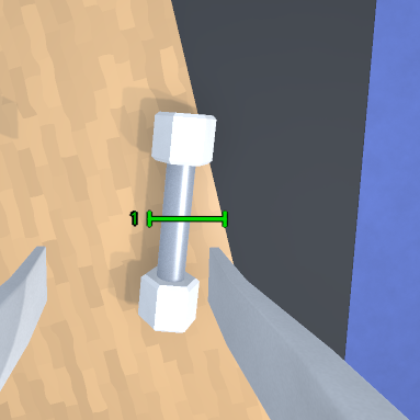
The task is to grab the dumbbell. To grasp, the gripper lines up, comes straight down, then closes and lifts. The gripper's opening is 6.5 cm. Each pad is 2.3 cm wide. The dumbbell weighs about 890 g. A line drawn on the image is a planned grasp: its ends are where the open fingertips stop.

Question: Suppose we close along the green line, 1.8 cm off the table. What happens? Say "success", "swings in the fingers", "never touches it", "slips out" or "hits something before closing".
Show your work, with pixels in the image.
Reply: Open fingertips: [149, 218] and [224, 219]
Way in: clear.
The fingers overlap it by 1.6 cm from their tips.
Width at the pads: 2.3 cm
Once gripped, the pads press on it head-on.
Weight: about 890 g
Center of mass: [175, 220], 0.1 cm horizontally from the middle of where it's gripped
The pads can hold that.
Answer: success
